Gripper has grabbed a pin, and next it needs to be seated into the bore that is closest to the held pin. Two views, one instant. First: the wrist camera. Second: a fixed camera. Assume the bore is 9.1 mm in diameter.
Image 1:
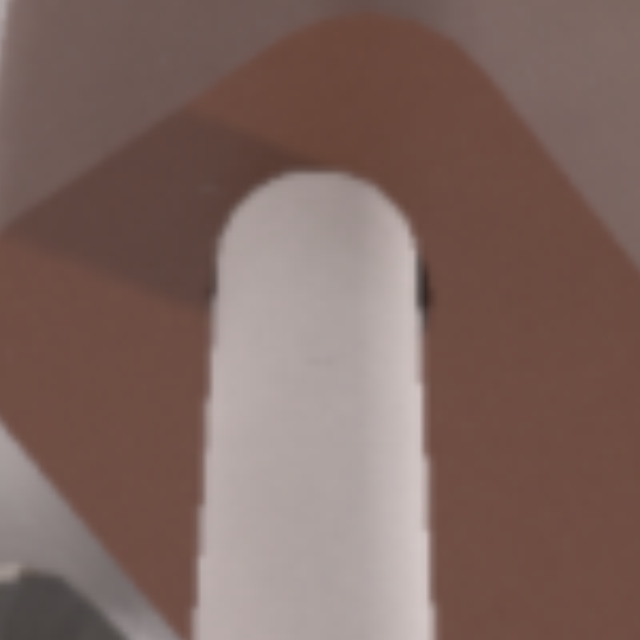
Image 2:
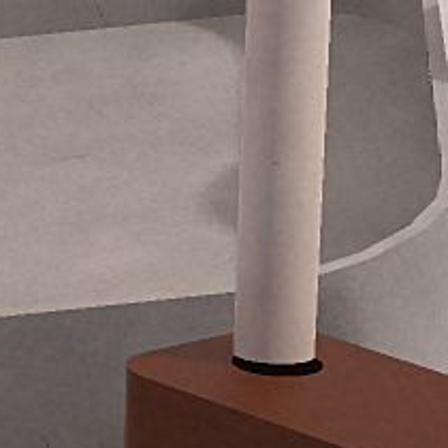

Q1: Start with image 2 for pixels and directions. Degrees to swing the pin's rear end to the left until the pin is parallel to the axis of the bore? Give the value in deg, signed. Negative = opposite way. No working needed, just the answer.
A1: -0.5
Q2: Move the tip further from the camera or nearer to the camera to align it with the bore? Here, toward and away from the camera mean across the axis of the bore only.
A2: nearer
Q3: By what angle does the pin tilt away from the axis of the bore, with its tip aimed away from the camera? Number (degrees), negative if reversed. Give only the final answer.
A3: -3.5
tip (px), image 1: (316,263)
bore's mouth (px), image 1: (319,298)
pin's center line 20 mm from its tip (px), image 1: (315,463)
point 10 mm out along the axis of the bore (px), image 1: (318,409)
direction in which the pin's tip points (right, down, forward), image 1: [-0.03, -0.26, 0.96]
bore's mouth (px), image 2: (277,363)
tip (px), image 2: (273,354)
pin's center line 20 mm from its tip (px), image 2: (282,154)
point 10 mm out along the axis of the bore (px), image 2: (282,265)
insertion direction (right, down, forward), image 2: [-0.09, 0.94, 0.34]
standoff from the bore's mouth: 0.4 mm
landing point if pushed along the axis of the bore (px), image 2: (273,358)
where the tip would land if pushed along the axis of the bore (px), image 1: (317,259)
